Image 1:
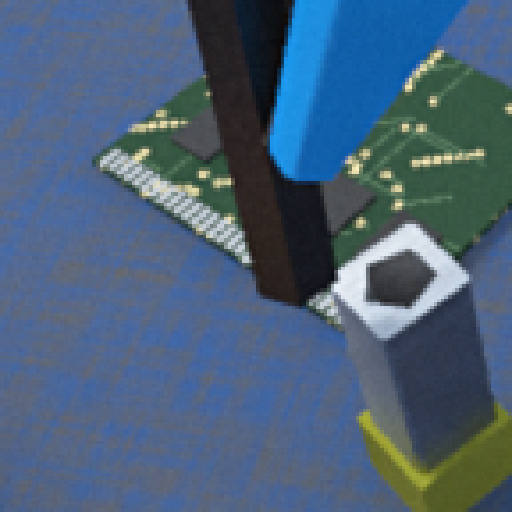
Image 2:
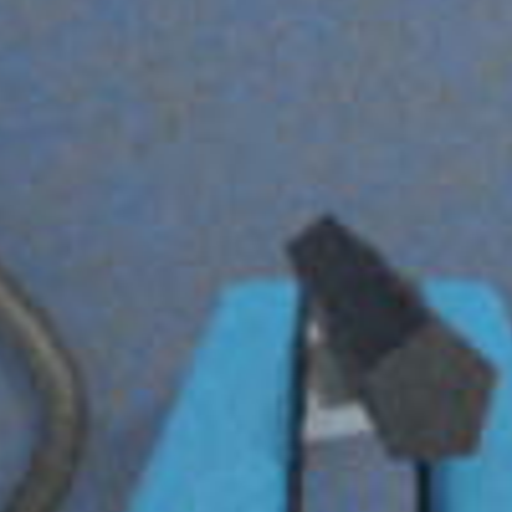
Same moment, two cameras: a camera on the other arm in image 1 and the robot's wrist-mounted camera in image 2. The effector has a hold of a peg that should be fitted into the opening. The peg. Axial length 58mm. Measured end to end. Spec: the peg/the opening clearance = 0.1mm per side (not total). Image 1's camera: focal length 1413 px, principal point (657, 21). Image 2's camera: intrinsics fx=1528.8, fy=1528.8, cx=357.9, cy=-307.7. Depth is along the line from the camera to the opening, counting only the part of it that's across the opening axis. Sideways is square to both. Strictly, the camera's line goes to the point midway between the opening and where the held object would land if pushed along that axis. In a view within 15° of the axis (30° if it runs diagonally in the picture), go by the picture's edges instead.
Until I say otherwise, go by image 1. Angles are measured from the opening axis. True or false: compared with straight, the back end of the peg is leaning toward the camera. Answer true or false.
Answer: false

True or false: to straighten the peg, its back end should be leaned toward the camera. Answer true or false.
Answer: true

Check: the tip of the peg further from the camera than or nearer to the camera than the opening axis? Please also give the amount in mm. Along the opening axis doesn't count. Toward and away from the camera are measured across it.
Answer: Nearer, 3.4 mm

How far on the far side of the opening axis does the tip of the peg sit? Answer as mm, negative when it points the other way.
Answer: -3.4

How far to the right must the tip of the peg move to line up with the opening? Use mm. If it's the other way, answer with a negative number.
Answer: 10.2

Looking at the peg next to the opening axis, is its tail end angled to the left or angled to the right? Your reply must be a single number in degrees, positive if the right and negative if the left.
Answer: 4

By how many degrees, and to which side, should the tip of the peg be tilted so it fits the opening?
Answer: 4° to the right

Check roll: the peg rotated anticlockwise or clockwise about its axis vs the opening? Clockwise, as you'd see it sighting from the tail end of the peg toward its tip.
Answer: Clockwise
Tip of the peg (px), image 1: (298, 280)
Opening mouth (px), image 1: (398, 279)
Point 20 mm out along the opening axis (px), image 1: (367, 163)
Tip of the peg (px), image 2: (327, 259)
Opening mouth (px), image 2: (342, 367)
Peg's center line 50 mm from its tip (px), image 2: (412, 369)
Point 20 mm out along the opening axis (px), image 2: (340, 391)
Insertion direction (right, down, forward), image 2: [0.00, 0.31, 0.95]
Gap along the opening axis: 9.5 mm
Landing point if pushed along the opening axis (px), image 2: (328, 255)
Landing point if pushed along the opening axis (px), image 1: (316, 332)

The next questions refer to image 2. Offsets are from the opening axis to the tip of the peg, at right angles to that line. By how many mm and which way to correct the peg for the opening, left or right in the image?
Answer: 1.5 mm right

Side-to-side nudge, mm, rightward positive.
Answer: 1.5 mm

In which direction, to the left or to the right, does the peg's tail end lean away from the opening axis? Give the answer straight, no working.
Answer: Right

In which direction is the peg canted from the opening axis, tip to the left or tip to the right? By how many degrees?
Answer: Left, 8°
